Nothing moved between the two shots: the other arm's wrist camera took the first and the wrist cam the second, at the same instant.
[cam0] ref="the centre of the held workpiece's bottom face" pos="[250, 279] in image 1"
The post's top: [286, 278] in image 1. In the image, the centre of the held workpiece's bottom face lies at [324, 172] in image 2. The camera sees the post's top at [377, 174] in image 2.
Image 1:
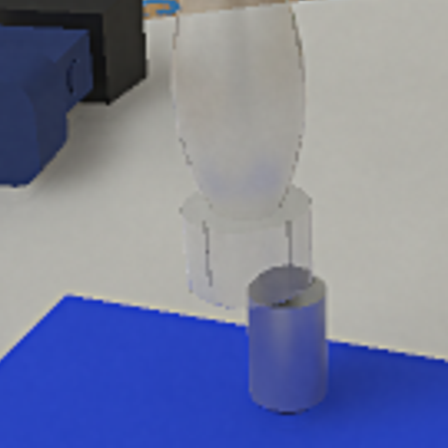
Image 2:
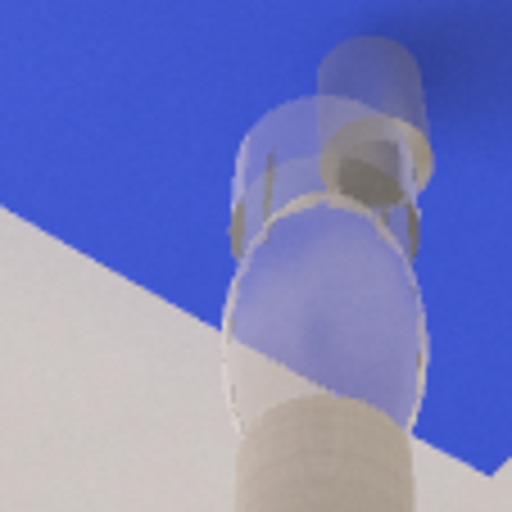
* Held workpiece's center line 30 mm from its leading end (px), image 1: [236, 55]
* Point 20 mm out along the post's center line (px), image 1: [285, 134]
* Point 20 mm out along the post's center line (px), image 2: [389, 302]
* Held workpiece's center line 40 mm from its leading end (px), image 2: [324, 454]
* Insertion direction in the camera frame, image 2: [-0.03, -0.42, 0.91]
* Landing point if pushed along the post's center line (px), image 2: [324, 170]
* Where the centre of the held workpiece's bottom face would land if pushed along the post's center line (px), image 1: [250, 282]
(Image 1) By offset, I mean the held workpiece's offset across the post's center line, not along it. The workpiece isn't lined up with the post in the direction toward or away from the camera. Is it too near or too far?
Too near
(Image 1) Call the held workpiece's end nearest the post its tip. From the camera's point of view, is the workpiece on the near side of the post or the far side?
The near side.
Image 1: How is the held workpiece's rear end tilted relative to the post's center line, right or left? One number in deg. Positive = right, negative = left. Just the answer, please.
-2
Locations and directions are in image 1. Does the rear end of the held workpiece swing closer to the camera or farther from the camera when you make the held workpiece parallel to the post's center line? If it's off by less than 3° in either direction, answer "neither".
neither
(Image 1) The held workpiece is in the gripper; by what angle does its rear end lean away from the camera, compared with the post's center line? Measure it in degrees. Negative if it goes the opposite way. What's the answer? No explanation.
+1
